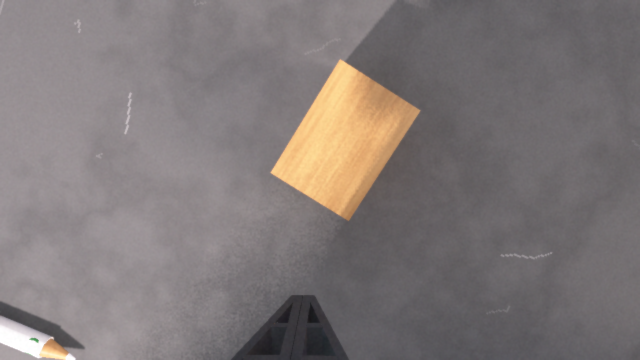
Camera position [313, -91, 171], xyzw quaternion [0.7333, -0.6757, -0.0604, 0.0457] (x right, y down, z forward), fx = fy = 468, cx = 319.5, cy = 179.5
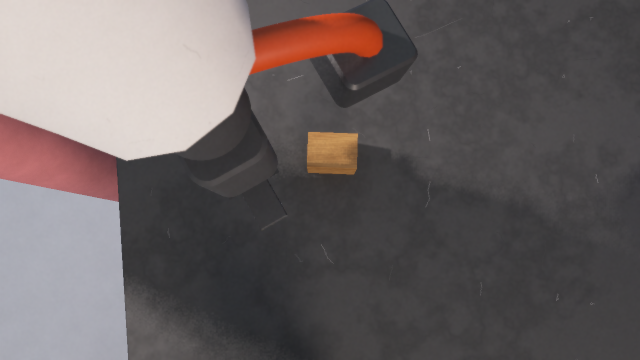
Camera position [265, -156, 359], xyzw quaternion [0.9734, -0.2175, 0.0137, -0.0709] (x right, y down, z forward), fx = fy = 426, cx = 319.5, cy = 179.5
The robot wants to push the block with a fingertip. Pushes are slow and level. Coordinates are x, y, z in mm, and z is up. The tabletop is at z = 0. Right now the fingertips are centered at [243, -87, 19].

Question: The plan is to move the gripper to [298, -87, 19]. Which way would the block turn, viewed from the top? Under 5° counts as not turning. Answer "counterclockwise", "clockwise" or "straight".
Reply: clockwise
